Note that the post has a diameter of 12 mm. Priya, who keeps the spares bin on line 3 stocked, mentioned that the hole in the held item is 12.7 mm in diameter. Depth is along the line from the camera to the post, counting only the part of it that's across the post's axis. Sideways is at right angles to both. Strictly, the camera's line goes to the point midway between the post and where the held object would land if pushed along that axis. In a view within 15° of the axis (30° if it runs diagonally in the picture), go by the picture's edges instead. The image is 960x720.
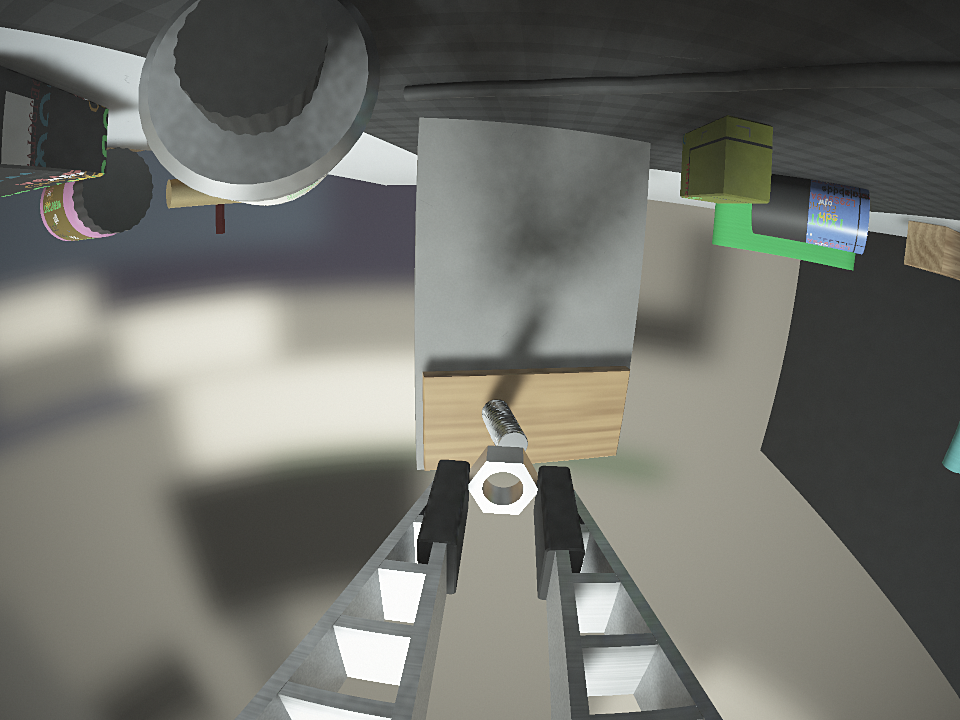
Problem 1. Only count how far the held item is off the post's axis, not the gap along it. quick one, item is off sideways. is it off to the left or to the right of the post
to the left
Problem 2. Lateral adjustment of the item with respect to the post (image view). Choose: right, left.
Right
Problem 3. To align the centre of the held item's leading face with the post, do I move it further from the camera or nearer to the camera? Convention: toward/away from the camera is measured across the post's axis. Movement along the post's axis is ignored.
Further
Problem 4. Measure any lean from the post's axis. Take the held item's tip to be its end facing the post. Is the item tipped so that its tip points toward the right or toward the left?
Its tip points toward the right.
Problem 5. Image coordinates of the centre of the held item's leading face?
(503, 471)
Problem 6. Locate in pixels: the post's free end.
(512, 445)
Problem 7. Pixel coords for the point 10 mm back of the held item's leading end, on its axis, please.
(502, 488)
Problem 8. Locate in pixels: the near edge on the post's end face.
(507, 433)
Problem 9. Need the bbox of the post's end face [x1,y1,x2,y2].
[497, 431, 528, 459]
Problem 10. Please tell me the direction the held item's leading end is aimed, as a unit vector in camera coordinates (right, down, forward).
[0.07, -0.32, 0.94]
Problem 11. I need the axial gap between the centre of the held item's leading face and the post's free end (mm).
17.3 mm
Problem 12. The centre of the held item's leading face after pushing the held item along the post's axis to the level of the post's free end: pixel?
(492, 446)
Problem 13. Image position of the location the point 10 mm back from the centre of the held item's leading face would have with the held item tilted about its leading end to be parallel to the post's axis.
(511, 488)
